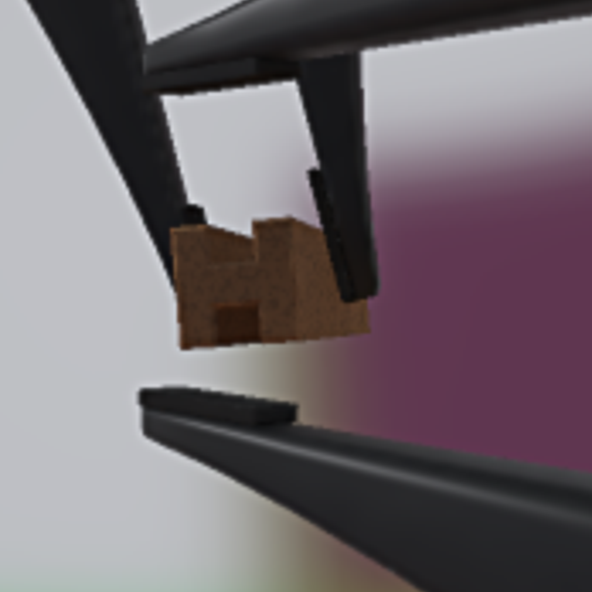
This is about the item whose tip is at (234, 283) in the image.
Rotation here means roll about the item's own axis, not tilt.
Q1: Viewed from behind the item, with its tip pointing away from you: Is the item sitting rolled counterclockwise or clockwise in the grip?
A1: Counterclockwise

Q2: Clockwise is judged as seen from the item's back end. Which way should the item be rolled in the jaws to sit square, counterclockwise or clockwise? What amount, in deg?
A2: 10° clockwise

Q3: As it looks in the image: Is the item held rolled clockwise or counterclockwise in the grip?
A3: Clockwise
